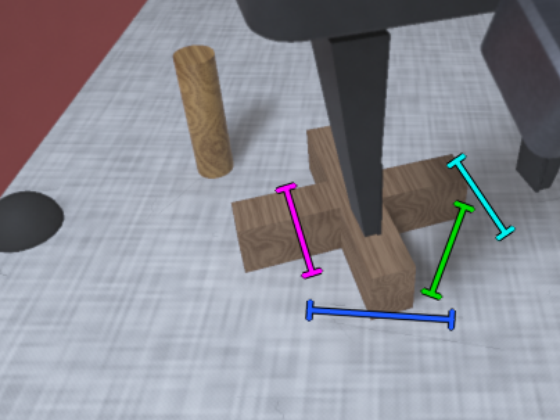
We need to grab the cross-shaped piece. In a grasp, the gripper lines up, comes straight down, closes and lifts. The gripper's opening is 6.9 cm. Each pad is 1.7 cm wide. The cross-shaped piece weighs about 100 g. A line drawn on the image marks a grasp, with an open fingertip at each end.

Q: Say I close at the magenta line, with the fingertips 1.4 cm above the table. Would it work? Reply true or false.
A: true
